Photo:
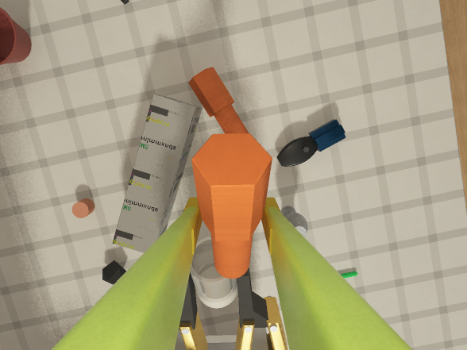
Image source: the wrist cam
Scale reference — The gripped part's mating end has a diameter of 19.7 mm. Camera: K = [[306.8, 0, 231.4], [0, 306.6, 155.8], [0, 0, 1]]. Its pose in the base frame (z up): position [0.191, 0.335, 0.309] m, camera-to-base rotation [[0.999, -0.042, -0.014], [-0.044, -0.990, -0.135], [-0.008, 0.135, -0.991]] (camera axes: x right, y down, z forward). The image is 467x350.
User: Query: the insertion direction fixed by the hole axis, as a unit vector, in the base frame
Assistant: [0.00, -0.78, -0.63]
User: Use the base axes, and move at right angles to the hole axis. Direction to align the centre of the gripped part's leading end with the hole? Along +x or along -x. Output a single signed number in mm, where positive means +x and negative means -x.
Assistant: -11
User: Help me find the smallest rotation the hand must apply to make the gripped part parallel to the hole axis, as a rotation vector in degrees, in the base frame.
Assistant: [-2, -1, 2]
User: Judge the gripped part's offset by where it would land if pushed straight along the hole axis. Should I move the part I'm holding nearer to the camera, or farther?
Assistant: I should move it farther.
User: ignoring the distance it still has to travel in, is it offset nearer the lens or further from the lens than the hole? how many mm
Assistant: nearer the lens, 4 mm
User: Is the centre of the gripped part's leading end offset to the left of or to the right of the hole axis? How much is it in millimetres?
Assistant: right, 11 mm
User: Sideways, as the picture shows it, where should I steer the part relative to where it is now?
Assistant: Further left
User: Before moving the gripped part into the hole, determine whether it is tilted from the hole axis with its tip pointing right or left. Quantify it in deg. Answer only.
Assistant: left, 2 deg
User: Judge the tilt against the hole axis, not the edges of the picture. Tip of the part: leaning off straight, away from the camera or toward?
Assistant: Away
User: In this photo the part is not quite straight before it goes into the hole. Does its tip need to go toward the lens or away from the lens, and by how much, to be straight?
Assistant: Toward the lens, 2°
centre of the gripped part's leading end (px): (231, 260)
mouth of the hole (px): (212, 258)
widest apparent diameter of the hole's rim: 42 px
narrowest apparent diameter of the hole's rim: 39 px
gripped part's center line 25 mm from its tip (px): (231, 239)
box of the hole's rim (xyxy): [191, 239, 232, 278]
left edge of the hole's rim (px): (191, 261)
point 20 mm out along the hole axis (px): (208, 240)
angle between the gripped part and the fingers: 52 deg
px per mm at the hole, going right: 1.8
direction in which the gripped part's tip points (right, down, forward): [0.00, 0.66, 0.75]
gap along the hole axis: 2 mm
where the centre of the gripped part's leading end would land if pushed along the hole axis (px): (232, 261)
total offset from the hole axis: 11 mm
